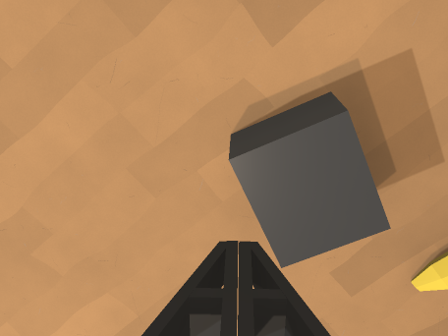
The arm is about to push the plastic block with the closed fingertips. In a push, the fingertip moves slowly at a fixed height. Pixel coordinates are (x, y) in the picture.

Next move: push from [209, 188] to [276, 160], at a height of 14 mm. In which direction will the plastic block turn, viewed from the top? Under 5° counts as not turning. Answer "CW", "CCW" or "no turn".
CW
